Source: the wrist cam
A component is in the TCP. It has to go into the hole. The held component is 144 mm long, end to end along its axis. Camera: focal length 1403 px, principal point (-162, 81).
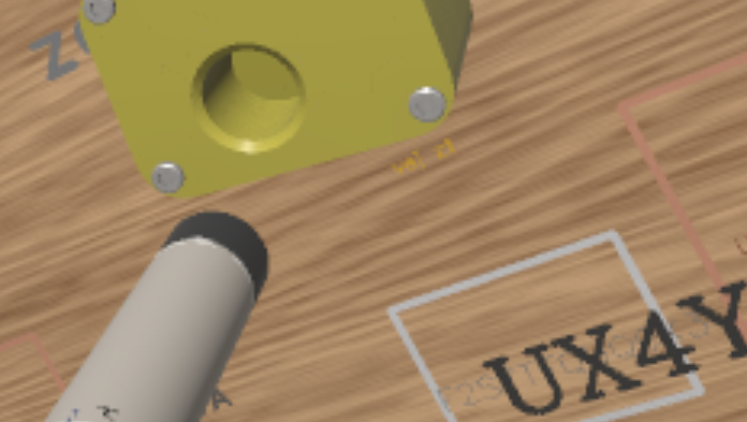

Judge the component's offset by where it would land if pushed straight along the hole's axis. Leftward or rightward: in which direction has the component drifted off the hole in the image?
Rightward

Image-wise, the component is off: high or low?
Low

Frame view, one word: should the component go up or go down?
up
